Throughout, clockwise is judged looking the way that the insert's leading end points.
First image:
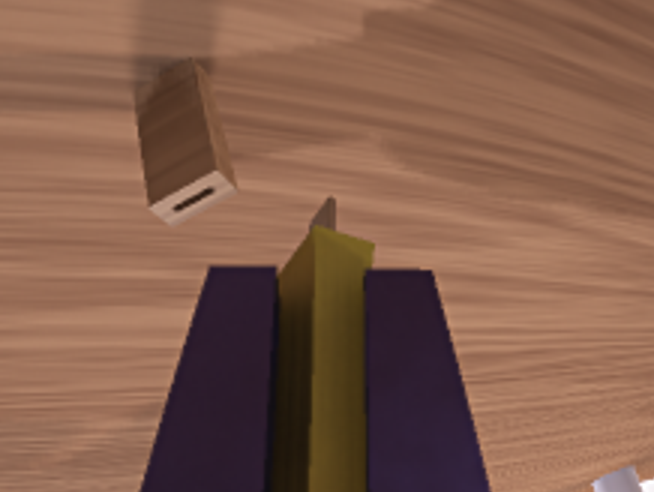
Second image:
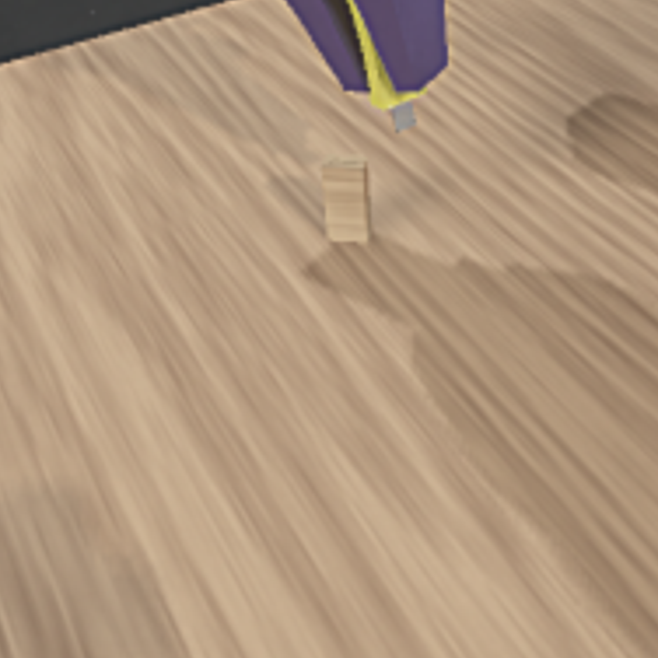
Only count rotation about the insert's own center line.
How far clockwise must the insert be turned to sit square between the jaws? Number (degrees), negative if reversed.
-24
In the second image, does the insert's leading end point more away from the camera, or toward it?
away
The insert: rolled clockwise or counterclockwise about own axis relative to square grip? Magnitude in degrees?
clockwise, 24 degrees
